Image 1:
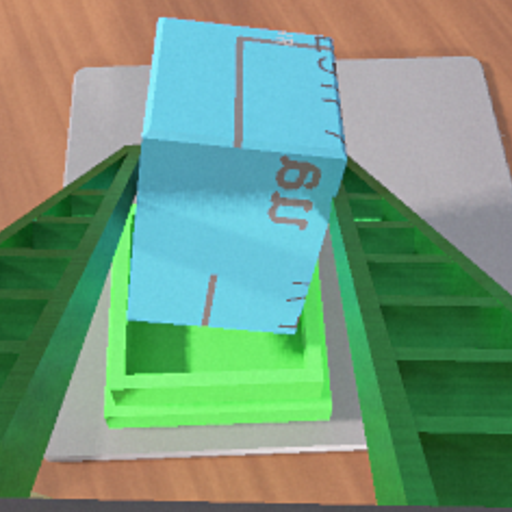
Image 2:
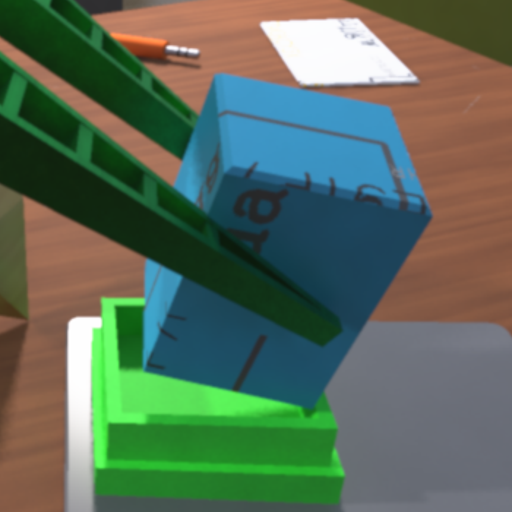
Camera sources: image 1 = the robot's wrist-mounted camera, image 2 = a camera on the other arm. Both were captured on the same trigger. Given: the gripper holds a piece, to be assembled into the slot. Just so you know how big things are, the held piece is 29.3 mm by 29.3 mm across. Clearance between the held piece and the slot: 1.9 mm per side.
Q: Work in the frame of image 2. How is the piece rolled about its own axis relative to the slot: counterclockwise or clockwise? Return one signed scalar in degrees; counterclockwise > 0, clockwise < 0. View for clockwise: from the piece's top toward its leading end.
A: -3.4

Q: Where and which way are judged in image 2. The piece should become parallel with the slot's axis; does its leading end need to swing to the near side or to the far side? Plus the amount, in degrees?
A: 6.0° to the near side

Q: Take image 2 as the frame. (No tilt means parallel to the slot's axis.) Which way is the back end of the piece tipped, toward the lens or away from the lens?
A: Toward the lens

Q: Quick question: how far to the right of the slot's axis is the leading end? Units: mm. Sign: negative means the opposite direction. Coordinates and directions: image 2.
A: 2.1

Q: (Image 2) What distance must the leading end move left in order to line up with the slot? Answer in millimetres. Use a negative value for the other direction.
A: 2.1

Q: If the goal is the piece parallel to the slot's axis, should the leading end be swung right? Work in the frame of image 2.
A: yes

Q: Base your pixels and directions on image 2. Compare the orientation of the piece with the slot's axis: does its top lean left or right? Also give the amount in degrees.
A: 13.6° right

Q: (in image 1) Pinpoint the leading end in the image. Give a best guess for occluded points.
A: (213, 264)

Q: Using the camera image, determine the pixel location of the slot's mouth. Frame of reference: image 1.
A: (215, 286)

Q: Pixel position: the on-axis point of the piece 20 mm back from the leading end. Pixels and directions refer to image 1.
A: (226, 190)

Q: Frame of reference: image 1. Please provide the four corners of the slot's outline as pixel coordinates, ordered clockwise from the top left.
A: (131, 214), (295, 208), (308, 368), (124, 375)

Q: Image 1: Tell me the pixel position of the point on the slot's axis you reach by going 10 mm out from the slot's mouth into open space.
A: (213, 262)

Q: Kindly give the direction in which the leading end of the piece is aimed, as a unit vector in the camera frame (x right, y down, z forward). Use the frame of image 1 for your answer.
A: [-0.14, 0.74, 0.66]

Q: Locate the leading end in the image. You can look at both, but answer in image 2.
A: (221, 334)

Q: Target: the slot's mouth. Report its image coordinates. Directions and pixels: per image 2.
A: (206, 356)

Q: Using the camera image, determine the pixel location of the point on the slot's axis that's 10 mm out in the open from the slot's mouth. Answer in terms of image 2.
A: (211, 312)

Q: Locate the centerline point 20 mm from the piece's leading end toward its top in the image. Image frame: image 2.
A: (259, 254)

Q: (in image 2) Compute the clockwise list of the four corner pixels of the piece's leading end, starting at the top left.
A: (148, 271), (286, 300), (304, 407), (147, 372)

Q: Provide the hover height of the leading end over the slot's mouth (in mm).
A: 5.0

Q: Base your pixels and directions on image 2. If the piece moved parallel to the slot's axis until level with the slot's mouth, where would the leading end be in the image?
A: (218, 355)

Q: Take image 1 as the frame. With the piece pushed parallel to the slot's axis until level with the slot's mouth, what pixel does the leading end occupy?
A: (214, 276)

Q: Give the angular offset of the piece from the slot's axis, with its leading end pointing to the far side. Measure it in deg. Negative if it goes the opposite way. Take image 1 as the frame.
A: -12.0

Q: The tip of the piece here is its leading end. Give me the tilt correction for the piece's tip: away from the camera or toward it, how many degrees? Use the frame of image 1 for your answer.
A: Away from the camera, 12.0°
